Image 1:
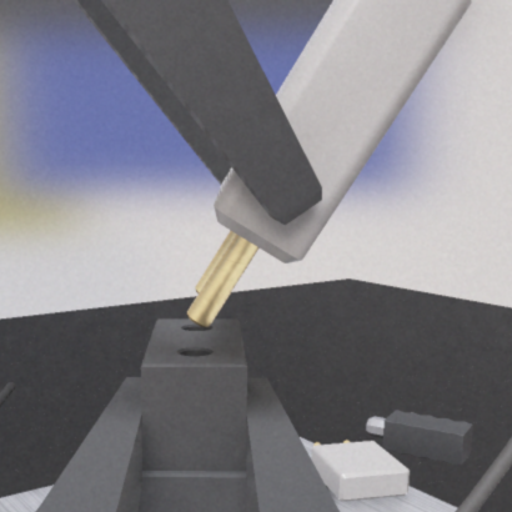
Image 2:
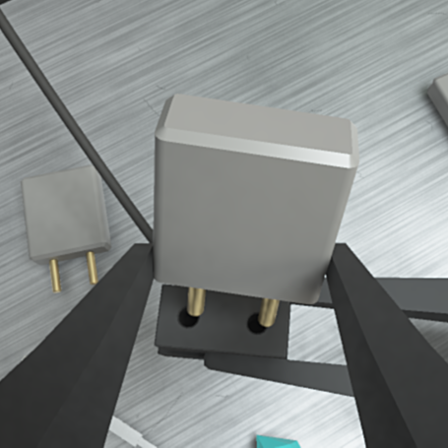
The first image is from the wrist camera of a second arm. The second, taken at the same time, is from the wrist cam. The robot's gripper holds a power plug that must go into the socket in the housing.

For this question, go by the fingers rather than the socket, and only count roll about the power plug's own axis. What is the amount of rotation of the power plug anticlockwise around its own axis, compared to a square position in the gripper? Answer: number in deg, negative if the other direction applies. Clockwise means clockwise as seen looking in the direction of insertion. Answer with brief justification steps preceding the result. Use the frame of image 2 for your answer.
Across its lower end, its midline runs from [187, 309] to [273, 321]
Square in the fingers, that would run from [187, 312] to [274, 318]
So it's rolled about 5° clockwise
Final answer: -5
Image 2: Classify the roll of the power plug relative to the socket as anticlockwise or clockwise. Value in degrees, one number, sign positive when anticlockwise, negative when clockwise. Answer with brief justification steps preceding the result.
Across its lower end, its midline runs from [187, 309] to [273, 321]
Matched to the socket, that would run from [187, 310] to [274, 320]
So it's rolled about 2° clockwise
Final answer: -2
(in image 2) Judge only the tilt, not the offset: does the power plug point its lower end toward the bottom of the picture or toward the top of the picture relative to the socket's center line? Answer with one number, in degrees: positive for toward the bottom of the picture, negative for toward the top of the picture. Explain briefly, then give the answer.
Lower end at [230, 315]
50 mm back along its center line: [253, 170]
If it were straight, that would be at [222, 286]
The difference has a component of 125.1 px toward the top of the picture
At about 4.88 px/mm, that's 125.1 / 4.88 = 25.6 mm
Its top leans asin(25.6 / 50) = 31° that way, so its lower end points toward the bottom of the picture
Final answer: 31
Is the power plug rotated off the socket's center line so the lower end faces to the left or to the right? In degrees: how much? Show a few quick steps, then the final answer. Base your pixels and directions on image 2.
Lower end at [230, 315]
50 mm back along its center line: [253, 170]
If it were straight, that would be at [222, 286]
The difference has a component of 29.5 px to the right
At about 5.03 px/mm, that's 29.5 / 5.03 = 5.9 mm
Its top leans asin(5.9 / 50) = 7° that way, so its lower end points to the left
Final answer: Left, 7 deg
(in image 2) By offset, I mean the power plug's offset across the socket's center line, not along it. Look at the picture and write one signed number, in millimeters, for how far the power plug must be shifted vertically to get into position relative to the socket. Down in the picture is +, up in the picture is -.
+0.6 mm
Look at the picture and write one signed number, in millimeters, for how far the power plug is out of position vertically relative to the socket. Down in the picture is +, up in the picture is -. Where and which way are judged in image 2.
-0.6 mm
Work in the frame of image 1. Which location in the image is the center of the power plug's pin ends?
[200, 307]
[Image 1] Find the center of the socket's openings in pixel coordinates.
[196, 338]
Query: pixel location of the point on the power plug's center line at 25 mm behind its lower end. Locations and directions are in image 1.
[277, 185]
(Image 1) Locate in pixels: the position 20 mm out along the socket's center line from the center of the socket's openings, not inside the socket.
[195, 228]
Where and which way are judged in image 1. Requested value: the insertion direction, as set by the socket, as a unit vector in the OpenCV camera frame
[0.01, 0.98, 0.20]
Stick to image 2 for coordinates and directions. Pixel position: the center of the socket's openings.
[222, 320]
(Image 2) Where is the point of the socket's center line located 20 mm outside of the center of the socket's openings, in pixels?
[219, 312]
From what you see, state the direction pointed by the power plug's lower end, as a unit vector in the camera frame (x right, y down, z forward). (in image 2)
[-0.11, 0.74, 0.67]
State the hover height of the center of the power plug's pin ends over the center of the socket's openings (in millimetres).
6.3 mm
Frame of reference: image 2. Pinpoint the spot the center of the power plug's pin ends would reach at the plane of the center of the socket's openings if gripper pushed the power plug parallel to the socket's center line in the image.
[231, 317]
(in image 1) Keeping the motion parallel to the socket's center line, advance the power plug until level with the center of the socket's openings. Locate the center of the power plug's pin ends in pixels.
[200, 341]
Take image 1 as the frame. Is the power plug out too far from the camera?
No
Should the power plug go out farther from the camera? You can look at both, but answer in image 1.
Yes
